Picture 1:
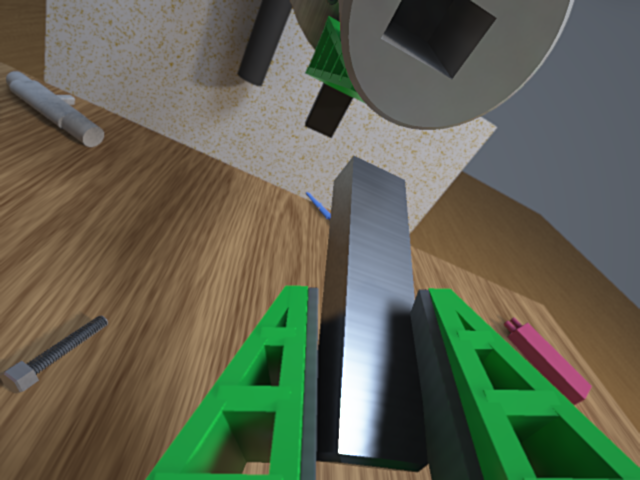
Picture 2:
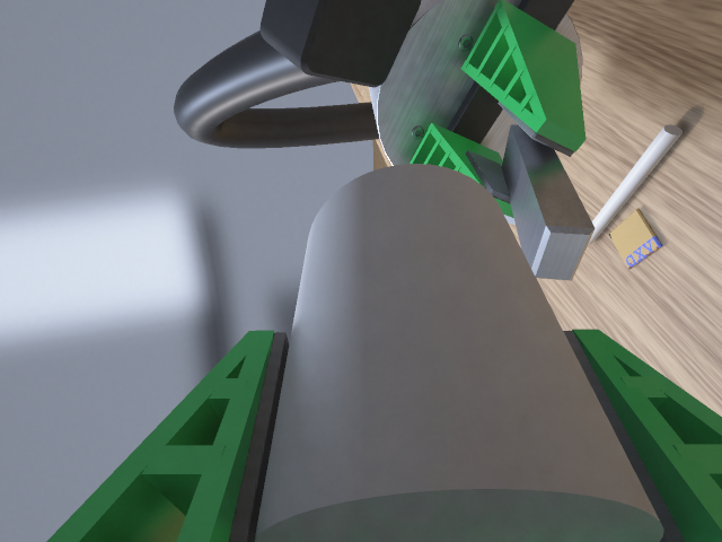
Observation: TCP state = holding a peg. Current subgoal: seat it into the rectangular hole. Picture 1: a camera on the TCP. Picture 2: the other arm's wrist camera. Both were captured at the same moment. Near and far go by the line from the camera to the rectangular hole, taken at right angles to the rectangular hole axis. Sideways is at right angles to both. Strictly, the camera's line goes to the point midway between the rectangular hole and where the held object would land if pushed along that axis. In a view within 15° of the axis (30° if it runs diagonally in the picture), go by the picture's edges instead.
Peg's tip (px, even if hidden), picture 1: [368, 177]
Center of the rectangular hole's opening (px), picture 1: [437, 28]
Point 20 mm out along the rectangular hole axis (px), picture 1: [469, 68]
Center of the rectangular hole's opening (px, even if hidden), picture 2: [412, 241]
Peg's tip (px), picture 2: [560, 257]
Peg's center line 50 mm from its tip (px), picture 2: [524, 157]
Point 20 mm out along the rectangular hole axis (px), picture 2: [404, 191]
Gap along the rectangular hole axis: 0.9 mm
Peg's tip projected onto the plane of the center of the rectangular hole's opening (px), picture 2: [562, 260]
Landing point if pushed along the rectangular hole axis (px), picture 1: [368, 175]

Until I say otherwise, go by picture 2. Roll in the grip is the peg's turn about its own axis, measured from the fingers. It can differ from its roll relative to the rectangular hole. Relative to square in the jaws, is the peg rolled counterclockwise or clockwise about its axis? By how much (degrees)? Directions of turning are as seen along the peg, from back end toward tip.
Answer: Clockwise, 26 degrees

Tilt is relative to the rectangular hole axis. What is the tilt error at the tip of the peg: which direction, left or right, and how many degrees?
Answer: Left, 8°

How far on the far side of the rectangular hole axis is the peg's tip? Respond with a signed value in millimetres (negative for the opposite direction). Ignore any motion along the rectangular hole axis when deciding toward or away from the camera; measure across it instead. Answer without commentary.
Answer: 19.9

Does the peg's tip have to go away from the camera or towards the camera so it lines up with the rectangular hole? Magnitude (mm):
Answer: Towards, 19.9 mm

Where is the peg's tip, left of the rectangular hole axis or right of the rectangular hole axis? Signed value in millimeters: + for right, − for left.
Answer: 26.1

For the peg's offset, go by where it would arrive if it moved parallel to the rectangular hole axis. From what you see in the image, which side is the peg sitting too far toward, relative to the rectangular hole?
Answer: The right

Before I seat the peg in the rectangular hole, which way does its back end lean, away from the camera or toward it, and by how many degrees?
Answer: Away from the camera, by 5 degrees.

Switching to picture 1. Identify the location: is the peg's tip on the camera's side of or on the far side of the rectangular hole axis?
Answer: Far side

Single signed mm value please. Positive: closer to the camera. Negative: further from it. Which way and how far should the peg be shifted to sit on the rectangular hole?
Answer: 24.9
